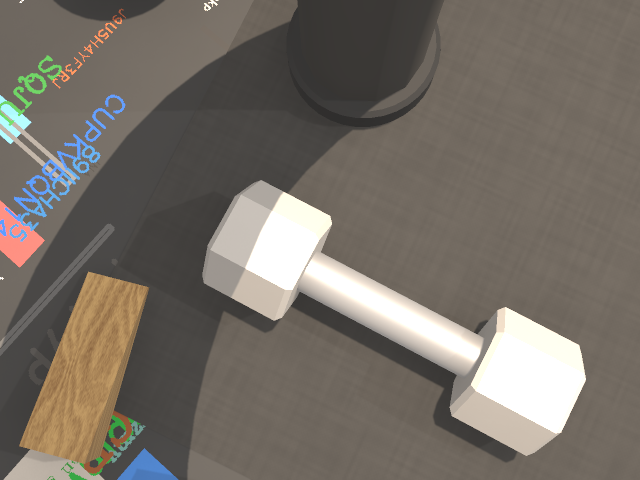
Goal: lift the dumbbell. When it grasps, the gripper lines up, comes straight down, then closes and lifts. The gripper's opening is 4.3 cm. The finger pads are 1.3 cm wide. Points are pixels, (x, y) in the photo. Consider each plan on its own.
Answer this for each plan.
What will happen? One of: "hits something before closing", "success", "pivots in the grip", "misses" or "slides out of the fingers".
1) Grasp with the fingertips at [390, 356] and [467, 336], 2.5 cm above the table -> hits something before closing
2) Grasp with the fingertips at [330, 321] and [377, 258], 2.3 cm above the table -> pivots in the grip
